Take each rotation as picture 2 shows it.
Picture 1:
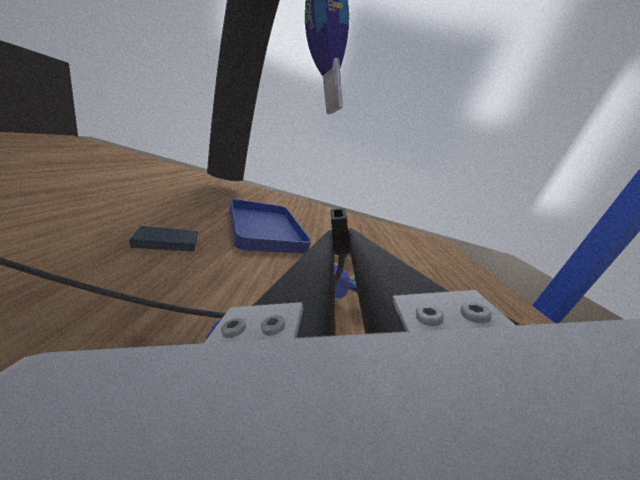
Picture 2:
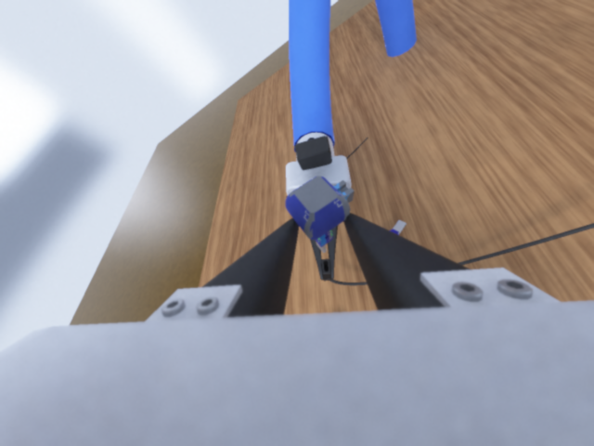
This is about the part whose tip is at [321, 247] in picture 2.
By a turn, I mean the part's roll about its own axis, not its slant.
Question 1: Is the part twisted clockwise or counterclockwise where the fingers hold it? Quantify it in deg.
Counterclockwise, 31°
